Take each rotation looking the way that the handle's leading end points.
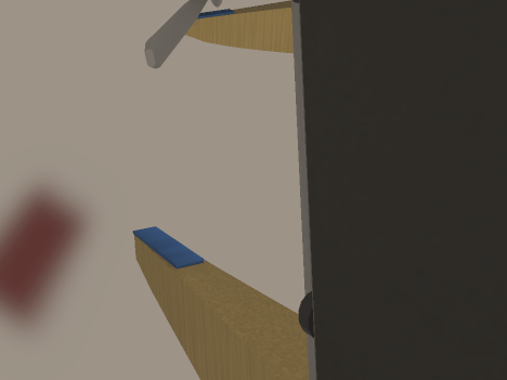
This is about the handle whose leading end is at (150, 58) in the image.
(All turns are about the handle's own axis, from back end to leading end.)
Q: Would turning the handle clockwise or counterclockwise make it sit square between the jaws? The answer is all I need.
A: counterclockwise
